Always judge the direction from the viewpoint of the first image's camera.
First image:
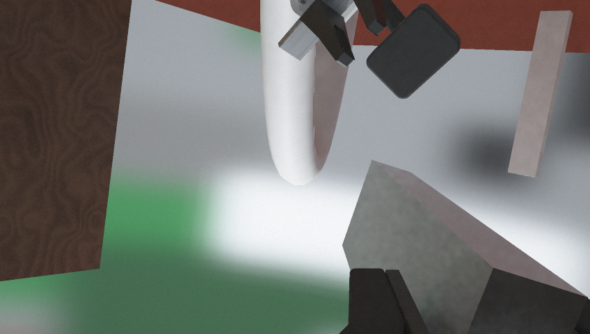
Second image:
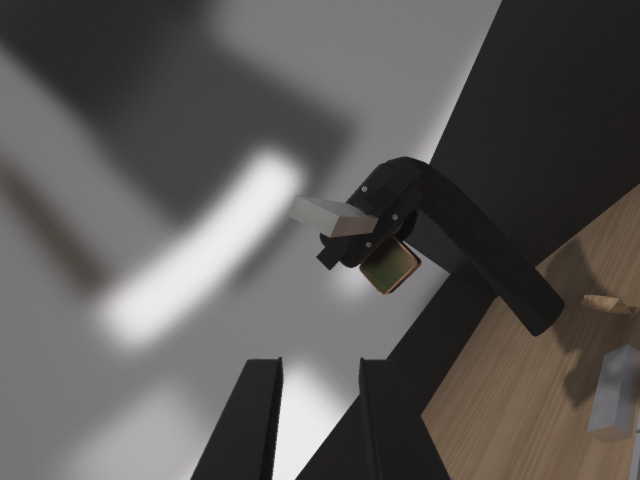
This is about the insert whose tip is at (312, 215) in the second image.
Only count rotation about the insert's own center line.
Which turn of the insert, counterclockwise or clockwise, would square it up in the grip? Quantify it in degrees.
Counterclockwise, 18°
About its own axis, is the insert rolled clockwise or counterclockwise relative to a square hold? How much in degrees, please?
Clockwise, 18°
